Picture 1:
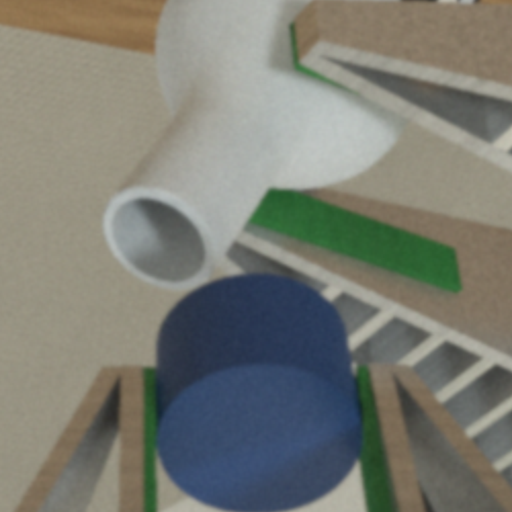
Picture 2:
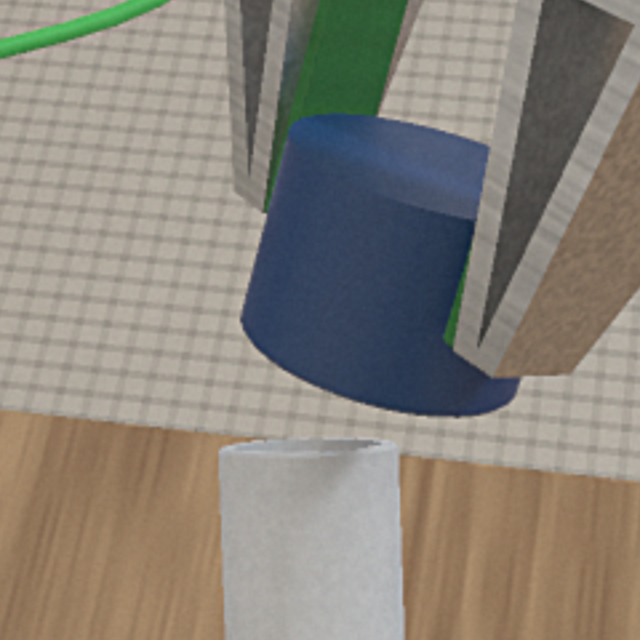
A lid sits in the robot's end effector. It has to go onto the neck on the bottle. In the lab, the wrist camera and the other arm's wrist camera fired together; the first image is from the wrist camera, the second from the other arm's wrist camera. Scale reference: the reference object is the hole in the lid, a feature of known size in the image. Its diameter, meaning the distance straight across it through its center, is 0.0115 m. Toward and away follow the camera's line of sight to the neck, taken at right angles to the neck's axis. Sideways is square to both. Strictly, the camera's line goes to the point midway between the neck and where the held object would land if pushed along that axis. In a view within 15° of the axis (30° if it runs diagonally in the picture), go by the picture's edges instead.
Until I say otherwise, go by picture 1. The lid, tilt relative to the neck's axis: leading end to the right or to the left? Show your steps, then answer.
Leading end at [251, 346]
10 mm back along its center line: [258, 430]
If it were straight, that would be at [203, 425]
The difference has a component of 48.0 px to the right
At about 12.91 px/mm, that's 48.0 / 12.91 = 3.7 mm
Its tail end leans asin(3.7 / 10) = 22° that way, so its leading end points to the left
Answer: left
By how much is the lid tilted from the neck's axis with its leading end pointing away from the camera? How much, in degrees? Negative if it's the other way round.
13
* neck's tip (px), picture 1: [158, 240]
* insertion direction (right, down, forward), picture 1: [0.43, -0.53, 0.73]
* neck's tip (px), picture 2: [307, 445]
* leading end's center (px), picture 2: [377, 355]
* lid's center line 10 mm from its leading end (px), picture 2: [425, 188]
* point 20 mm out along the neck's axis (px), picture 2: [296, 115]
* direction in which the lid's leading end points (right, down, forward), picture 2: [-0.23, 0.90, 0.38]
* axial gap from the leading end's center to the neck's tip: 5.8 mm
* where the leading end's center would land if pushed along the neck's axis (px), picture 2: [381, 459]
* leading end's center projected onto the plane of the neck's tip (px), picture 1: [277, 303]
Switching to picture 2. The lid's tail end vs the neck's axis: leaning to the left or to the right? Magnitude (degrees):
right, 17°
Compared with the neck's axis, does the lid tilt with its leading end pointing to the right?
no
